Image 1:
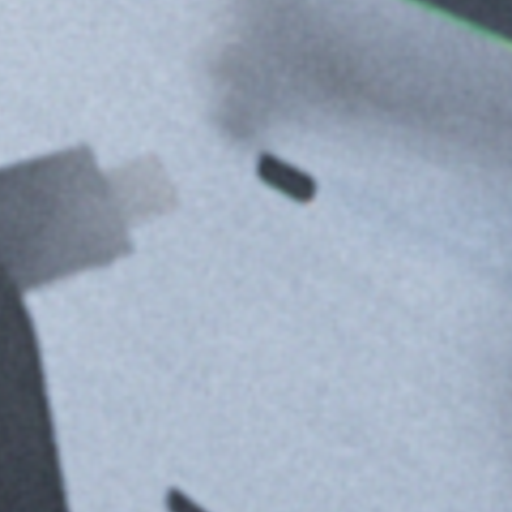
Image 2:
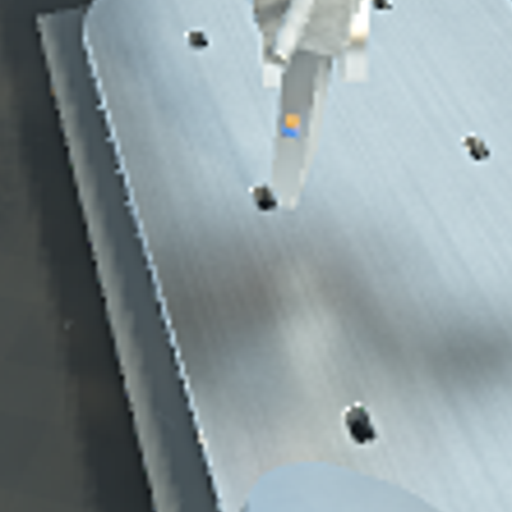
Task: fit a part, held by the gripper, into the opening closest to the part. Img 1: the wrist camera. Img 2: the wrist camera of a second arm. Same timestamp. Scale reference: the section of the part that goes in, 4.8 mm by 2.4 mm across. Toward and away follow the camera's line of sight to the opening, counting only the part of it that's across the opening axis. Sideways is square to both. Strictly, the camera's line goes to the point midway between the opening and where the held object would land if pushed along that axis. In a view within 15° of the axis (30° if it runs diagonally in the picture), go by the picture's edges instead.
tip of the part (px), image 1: (162, 183)
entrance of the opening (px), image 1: (285, 178)
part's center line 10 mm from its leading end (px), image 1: (74, 211)
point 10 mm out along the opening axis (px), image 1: (235, 225)
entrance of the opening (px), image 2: (264, 197)
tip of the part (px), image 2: (290, 194)
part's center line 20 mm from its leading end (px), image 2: (301, 114)
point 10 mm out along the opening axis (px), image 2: (260, 147)
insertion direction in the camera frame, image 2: [0.07, 0.72, 0.69]
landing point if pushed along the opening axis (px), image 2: (292, 228)
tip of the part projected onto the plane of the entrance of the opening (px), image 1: (198, 154)
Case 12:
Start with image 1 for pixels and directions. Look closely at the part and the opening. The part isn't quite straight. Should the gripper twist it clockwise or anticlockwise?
anticlockwise
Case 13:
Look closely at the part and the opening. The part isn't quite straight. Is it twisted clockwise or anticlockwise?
clockwise
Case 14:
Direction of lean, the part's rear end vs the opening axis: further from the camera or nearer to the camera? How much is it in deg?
9° further
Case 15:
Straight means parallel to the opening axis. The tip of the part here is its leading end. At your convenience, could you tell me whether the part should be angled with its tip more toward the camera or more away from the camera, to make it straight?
Away
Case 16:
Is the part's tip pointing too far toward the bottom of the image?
Yes
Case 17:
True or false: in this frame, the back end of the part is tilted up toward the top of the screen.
True
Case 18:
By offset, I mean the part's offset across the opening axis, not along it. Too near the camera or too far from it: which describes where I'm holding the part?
Too far from it.
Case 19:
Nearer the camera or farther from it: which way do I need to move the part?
Nearer the camera.
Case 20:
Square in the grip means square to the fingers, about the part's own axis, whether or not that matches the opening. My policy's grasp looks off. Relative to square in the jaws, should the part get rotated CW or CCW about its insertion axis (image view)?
CCW
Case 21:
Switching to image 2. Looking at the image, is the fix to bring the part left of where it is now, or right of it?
The fix is to bring it left.
